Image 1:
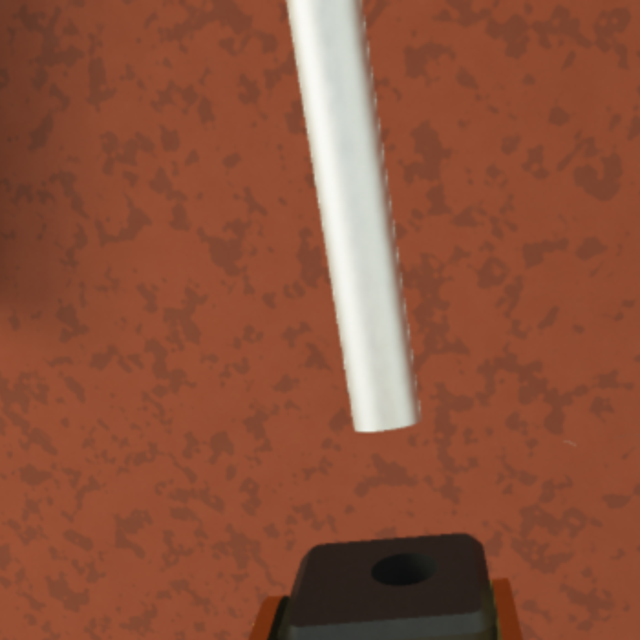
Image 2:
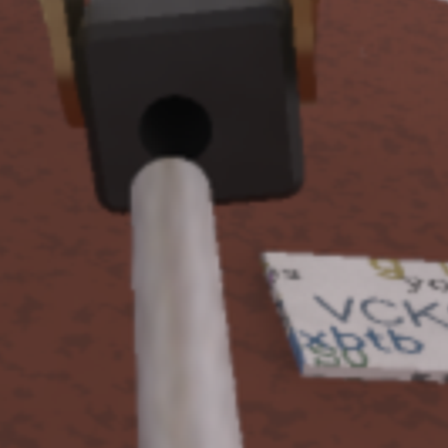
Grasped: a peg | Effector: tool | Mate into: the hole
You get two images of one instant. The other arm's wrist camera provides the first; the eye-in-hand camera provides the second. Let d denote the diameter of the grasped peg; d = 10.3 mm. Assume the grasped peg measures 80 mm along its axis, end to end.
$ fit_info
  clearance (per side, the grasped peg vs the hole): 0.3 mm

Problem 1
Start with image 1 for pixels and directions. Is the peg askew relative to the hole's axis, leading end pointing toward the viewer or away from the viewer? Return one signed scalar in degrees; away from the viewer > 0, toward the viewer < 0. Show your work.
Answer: If it were straight, the peg would be seen about 73° from end-on
It's seen about 82° from end-on
Its back end leans 82 - 73 = 9° away from the viewer, so its leading end points toward the viewer
Final answer: -9
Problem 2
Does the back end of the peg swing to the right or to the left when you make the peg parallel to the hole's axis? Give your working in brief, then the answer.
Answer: Leading end at [388, 424]
50 mm back along its center line: [335, 73]
If it were straight, that would be at [351, 57]
The difference has a component of 17.9 px to the left
At about 7.46 px/mm, that's 17.9 / 7.46 = 2.4 mm
Its back end leans asin(2.4 / 50) = 3° that way, so its leading end points to the right
Final answer: right
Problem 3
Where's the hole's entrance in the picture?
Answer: [404, 568]
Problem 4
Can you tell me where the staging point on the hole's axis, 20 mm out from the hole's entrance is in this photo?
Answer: [392, 452]
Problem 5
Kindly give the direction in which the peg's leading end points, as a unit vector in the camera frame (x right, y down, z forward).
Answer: [0.14, 0.98, 0.17]
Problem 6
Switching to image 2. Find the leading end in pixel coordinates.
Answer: [170, 192]
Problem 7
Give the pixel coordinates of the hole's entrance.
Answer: [175, 130]
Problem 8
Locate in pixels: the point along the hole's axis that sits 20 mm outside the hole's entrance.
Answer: [170, 180]
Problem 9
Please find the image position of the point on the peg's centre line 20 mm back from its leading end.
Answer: [177, 278]
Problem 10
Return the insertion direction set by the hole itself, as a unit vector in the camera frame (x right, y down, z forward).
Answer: [0.01, -0.41, 0.91]
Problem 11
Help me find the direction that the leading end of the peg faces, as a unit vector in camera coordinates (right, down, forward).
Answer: [-0.06, -0.53, 0.84]
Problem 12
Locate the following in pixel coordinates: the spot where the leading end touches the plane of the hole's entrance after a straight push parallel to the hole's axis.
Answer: [176, 129]
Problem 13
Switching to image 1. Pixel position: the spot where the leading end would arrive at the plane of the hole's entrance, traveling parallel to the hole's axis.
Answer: [403, 569]
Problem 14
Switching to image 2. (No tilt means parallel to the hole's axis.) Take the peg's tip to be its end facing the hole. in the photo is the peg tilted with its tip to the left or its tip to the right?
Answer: left
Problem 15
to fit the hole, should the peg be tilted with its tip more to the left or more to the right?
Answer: right
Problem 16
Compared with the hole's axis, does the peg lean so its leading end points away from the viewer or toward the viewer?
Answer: toward
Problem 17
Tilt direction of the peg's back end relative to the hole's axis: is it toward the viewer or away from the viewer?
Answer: away
